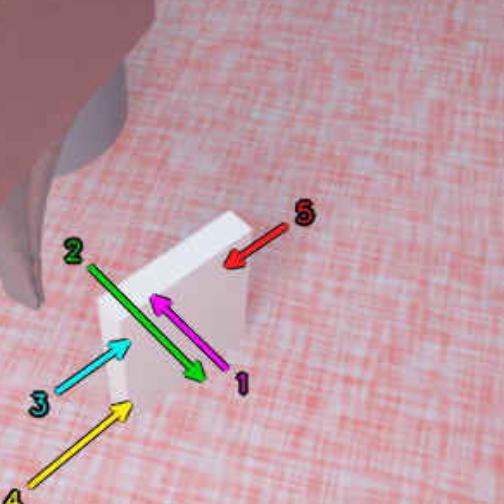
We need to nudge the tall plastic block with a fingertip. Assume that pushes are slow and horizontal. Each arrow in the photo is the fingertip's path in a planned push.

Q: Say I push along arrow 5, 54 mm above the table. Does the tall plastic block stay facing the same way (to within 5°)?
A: Yes.
